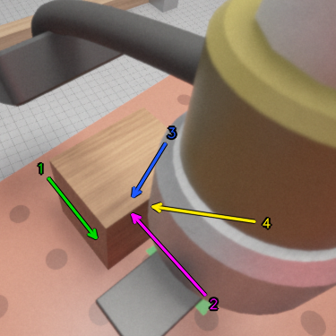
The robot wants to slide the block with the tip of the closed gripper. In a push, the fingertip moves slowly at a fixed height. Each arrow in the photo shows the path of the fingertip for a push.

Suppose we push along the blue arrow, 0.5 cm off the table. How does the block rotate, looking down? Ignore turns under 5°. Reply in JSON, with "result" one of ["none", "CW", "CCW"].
{"result": "none"}

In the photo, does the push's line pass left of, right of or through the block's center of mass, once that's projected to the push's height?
Through it

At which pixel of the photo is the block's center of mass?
(125, 188)

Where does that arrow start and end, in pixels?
From (165, 143) to (133, 196)
